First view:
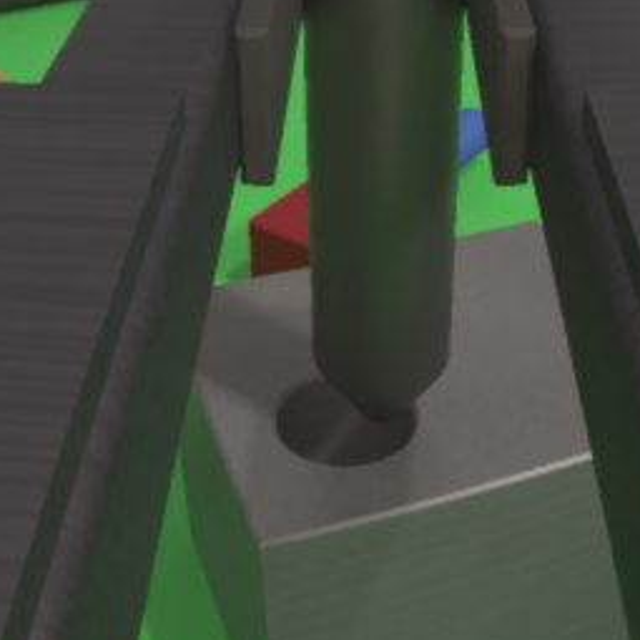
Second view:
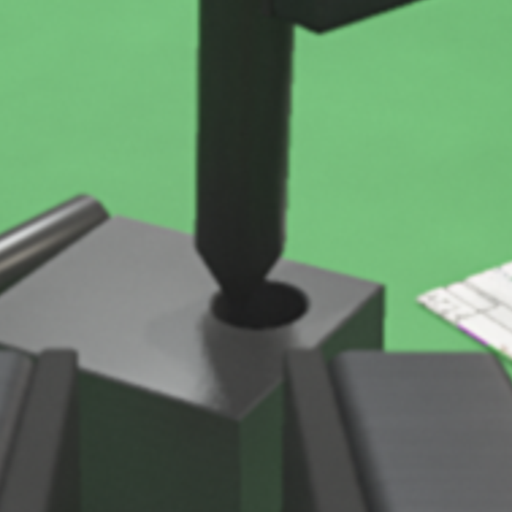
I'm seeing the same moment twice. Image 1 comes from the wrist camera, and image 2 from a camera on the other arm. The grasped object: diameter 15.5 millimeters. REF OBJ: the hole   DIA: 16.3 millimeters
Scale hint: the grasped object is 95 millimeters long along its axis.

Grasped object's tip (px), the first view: (381, 408)
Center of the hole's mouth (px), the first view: (344, 416)
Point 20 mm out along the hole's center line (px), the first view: (342, 280)
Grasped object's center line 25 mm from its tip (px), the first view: (382, 242)
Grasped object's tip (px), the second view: (238, 295)
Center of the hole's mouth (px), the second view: (259, 304)
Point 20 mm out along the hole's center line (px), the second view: (257, 197)
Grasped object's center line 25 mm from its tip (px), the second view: (242, 159)
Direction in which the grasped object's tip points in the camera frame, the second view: [-0.01, 0.88, 0.48]
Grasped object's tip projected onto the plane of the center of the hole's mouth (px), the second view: (238, 296)
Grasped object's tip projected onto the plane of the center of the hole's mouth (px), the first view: (381, 410)
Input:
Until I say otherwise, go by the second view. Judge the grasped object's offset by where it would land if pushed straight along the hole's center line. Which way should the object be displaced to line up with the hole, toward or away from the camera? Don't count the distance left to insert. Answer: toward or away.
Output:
toward
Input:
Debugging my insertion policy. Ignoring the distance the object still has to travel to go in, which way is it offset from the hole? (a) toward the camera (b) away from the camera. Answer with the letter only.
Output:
b
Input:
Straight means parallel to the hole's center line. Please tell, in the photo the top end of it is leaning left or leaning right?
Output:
right
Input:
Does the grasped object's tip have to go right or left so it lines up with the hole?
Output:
Right
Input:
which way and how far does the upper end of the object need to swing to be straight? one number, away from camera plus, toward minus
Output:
-2.5°
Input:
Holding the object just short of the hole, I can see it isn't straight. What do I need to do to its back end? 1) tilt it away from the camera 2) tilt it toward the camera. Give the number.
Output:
2
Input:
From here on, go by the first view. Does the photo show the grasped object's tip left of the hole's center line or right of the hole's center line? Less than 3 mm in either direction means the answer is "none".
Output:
Right
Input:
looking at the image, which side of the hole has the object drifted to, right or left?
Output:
right
